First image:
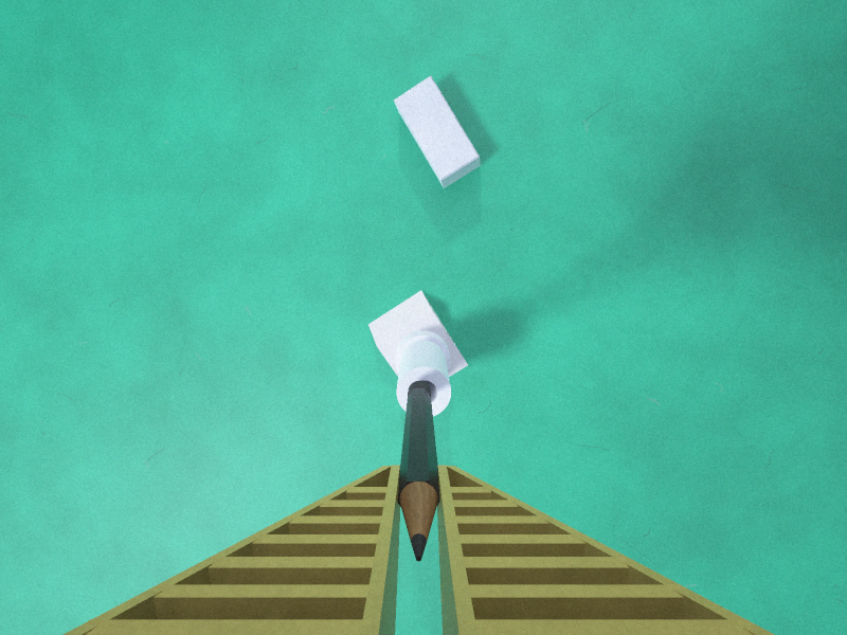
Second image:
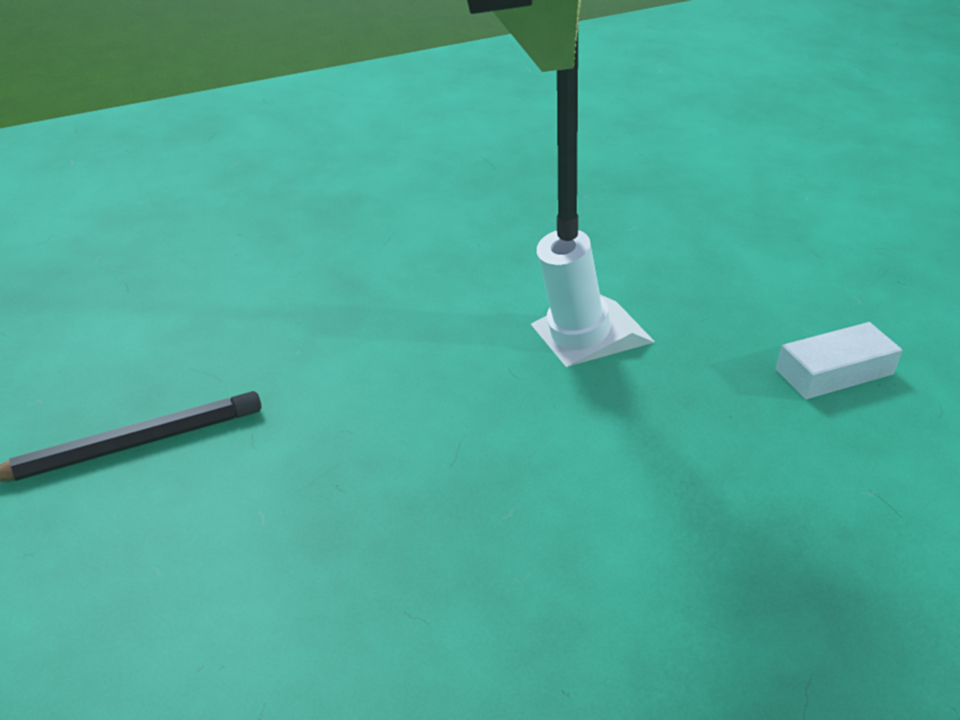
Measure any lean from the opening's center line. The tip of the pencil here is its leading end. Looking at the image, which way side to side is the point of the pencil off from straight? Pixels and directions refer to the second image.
Left

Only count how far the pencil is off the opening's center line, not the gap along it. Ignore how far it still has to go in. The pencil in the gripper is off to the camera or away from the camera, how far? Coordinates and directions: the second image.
Away from the camera, 1.2 mm.

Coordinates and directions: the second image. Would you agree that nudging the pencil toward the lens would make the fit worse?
No

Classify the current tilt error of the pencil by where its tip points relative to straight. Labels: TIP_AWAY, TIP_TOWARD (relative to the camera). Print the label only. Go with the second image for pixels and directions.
TIP_AWAY

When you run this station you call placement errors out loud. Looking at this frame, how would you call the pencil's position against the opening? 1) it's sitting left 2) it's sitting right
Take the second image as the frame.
2

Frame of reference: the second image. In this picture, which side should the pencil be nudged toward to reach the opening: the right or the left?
It should be nudged toward the left.

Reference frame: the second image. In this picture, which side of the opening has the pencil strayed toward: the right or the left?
It has strayed toward the right.
